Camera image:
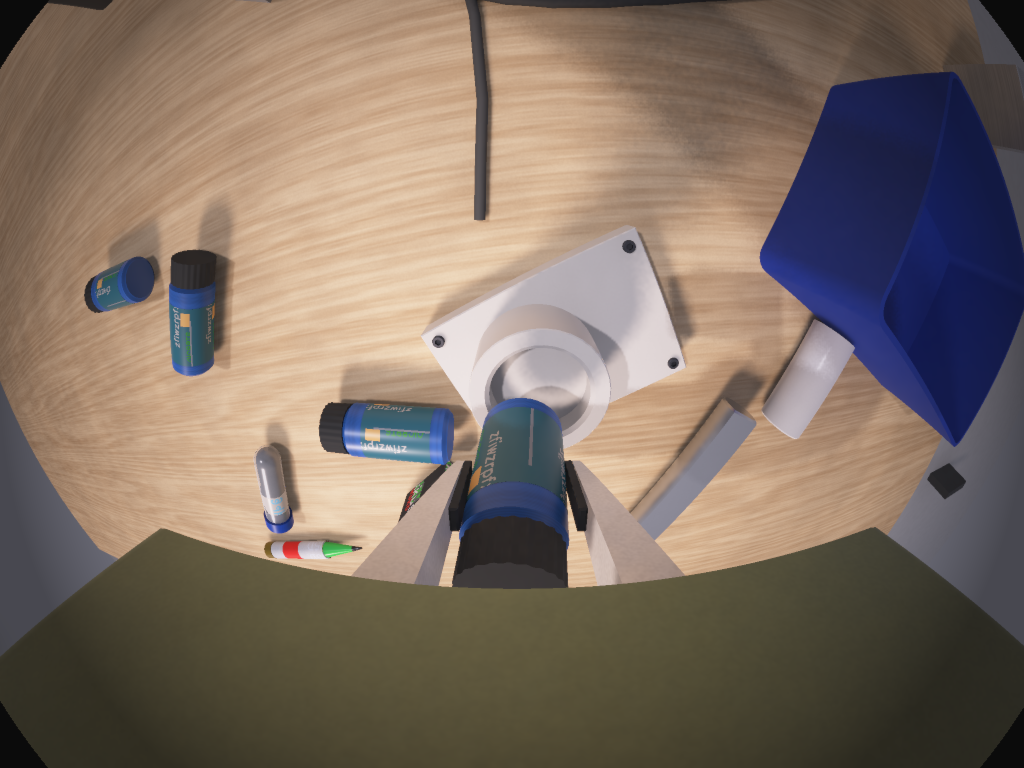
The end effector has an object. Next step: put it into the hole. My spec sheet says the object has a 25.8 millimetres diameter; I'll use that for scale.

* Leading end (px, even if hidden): (522, 428)
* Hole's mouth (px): (540, 397)
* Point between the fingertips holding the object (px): (518, 470)
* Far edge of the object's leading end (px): (524, 453)
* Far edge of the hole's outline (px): (542, 438)
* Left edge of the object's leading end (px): (489, 429)
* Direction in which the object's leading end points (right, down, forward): [0.06, -0.48, 0.88]
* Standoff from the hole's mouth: 7.3 mm
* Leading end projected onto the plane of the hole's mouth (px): (522, 416)
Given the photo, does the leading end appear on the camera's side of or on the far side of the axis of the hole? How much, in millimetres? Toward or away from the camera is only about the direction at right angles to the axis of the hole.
7.1 mm to the far side
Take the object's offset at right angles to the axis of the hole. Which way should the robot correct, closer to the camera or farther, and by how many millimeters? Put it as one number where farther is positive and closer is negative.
-7.1 mm
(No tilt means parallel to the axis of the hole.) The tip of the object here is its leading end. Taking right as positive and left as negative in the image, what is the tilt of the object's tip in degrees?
3.1°
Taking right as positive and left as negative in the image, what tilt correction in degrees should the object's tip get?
-3.1°
